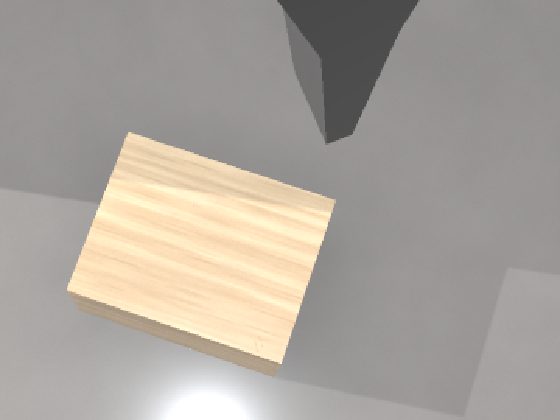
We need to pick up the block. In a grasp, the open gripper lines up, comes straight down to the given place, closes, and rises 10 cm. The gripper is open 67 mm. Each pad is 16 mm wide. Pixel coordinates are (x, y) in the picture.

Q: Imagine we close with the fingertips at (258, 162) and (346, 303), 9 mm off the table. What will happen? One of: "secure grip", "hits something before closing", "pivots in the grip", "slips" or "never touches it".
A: slips
